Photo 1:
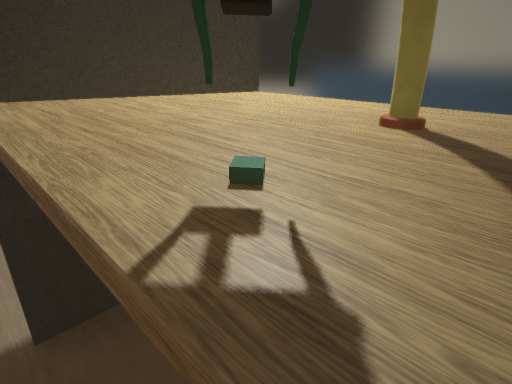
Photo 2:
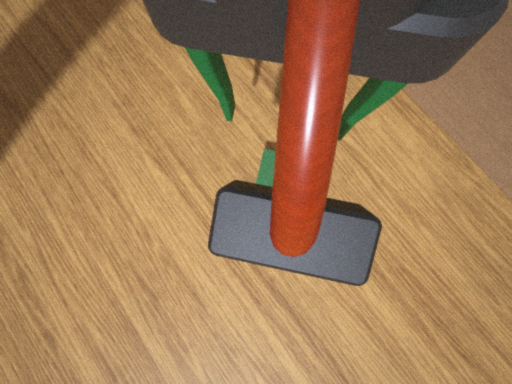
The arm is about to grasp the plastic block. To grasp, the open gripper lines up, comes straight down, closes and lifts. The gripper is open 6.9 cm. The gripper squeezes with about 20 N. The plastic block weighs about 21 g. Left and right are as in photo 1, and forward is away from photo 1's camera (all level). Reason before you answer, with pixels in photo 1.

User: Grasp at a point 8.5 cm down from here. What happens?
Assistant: Open fingertips: (214, 173) and (283, 176)
Their height above the table: 0.7 cm
Way in: clear.
The fingers overlap it by 1.0 cm from their tips.
Width at the pads: 3.2 cm
Once gripped, the pads press on it head-on.
Weight: about 21 g
Center of mass: (248, 169), 1.4 cm horizontally from the middle of where it's gripped
The pads can hold that.
Answer: It's held firmly, and lifts cleanly.
